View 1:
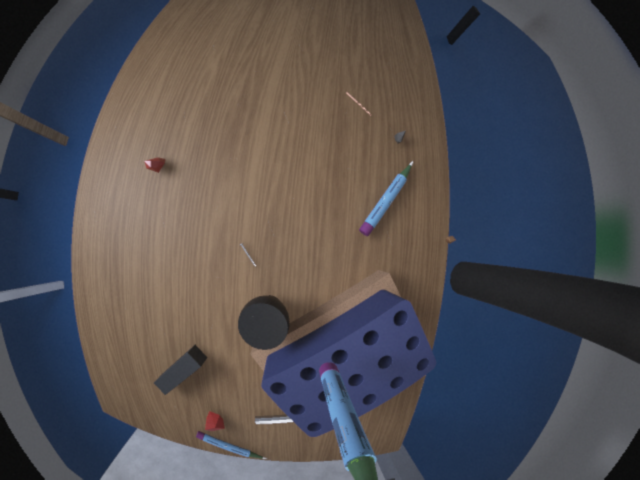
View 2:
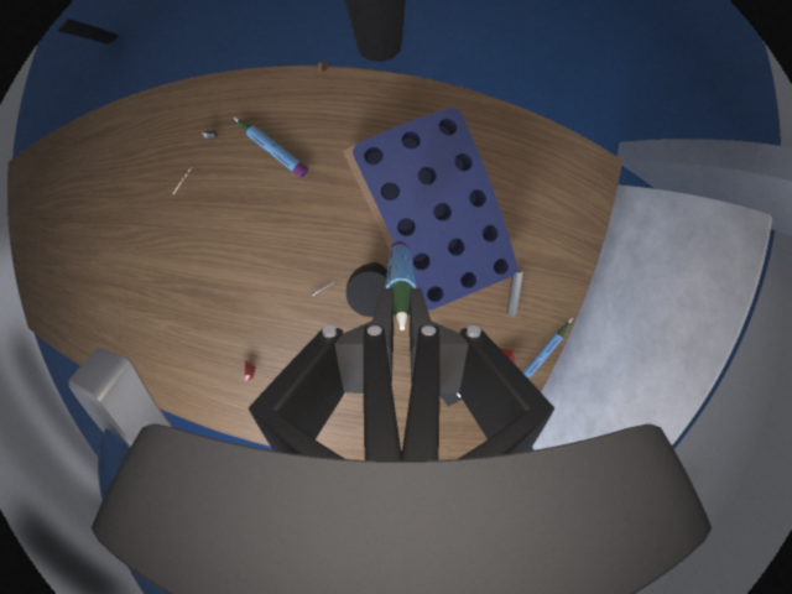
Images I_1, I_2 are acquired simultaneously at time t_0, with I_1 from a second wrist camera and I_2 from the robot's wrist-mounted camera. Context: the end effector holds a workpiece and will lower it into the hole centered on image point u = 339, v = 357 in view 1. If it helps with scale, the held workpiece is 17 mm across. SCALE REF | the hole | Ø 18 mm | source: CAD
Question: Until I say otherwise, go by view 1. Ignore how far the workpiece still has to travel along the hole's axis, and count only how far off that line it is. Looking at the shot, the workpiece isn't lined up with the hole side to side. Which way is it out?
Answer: Left
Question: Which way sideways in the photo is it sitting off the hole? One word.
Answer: left
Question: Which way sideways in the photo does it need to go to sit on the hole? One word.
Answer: right
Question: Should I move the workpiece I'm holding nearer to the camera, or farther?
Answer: I should move it farther.
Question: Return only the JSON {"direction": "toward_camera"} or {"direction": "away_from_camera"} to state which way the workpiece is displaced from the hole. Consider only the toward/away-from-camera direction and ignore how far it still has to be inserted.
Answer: {"direction": "toward_camera"}
